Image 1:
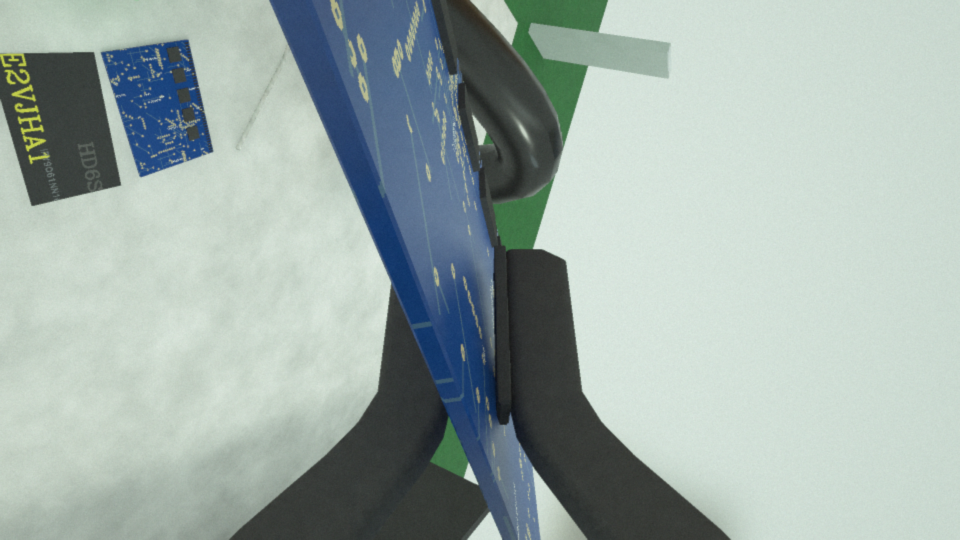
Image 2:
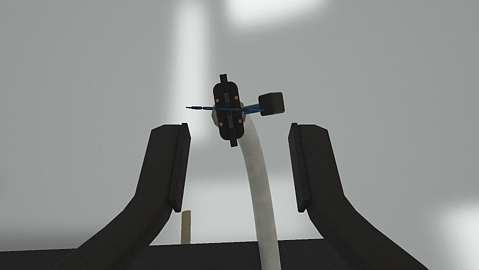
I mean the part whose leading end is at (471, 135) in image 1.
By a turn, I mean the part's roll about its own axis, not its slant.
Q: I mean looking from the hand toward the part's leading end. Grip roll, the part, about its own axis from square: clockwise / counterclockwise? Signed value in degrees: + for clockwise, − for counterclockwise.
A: -12

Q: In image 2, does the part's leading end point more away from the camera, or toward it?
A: toward

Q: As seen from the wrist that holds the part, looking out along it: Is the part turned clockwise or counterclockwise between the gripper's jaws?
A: counterclockwise

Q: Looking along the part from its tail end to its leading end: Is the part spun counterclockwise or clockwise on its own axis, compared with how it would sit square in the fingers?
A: counterclockwise

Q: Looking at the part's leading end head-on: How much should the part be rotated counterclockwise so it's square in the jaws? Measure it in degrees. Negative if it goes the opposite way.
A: 12
